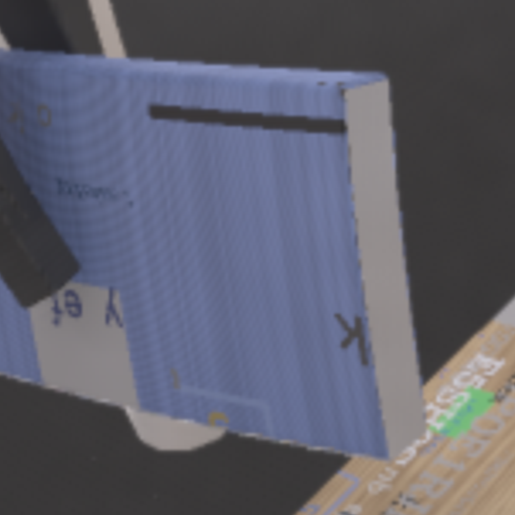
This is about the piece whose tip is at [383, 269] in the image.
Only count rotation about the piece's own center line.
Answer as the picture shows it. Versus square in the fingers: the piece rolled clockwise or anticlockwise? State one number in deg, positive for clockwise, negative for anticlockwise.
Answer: 18

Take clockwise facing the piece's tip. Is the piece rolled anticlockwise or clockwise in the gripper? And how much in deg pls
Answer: 18 degrees clockwise
